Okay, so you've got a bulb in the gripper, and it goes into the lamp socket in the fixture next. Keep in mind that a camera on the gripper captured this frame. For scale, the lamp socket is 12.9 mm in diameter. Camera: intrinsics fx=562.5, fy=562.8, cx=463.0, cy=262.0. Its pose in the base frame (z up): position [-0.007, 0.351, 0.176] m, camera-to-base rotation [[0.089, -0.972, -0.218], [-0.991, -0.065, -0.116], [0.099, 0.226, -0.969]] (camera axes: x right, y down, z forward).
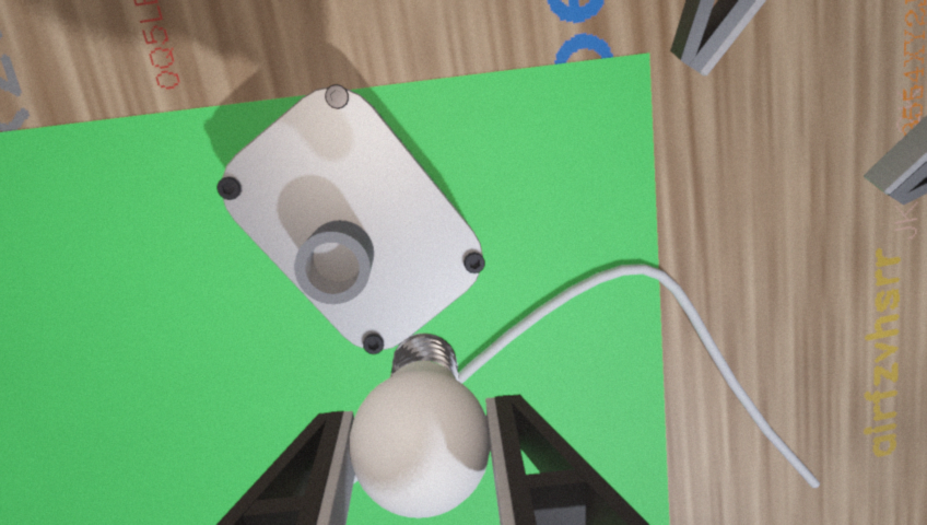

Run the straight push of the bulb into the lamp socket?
No. Swing the bulb's rear end 3° to the right and 4° toward the viewer, pivoting on its leading end. Move the bulb 22.5 mm to the left and 3.5 mm toward the viewer. Then push it straight in.
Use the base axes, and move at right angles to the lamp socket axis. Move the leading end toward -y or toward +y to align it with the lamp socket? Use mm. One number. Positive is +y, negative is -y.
+21.8
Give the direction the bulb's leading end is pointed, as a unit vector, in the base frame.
[0.07, -0.05, -1.00]
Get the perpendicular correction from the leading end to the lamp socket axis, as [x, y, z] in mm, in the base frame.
[6.3, 21.8, 0.0]
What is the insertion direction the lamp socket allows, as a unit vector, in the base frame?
[0.00, 0.00, -1.00]
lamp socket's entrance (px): (332, 268)
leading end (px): (425, 360)
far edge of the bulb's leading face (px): (419, 388)
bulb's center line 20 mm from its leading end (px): (421, 422)
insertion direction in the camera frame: [-0.10, -0.23, 0.97]
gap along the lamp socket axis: 39.5 mm
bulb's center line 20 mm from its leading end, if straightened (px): (429, 414)
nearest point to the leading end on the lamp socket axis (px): (303, 321)
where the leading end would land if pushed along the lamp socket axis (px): (420, 298)
